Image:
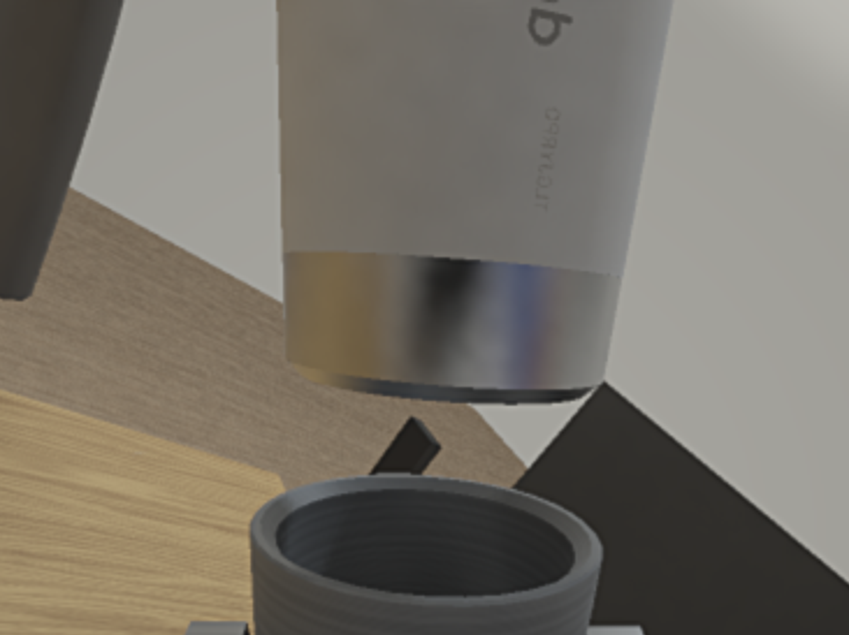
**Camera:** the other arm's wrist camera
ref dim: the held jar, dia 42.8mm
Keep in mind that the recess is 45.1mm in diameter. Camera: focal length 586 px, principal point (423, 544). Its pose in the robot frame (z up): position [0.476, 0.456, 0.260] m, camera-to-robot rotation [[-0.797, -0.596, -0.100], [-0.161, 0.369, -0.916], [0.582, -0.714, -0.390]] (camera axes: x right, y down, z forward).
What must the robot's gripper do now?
It's lined up and straight, so slide it straight in.
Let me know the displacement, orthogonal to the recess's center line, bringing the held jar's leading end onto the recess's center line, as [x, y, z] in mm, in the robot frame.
[0.5, 0.4, -0.3]
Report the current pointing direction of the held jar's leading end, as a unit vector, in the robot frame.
[-0.53, 0.00, -0.85]
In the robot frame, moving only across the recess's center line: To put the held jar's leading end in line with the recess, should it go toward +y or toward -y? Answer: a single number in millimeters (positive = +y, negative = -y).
0.4
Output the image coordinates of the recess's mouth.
(427, 521)
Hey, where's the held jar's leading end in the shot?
(442, 379)
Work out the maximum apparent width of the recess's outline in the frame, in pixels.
303 px
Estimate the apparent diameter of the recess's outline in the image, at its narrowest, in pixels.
108 px
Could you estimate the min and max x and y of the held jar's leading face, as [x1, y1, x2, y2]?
[300, 362, 584, 404]
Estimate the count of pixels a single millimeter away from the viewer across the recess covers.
2.3
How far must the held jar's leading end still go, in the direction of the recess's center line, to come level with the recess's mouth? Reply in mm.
21.0 mm
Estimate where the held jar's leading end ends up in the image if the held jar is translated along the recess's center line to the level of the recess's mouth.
(431, 521)
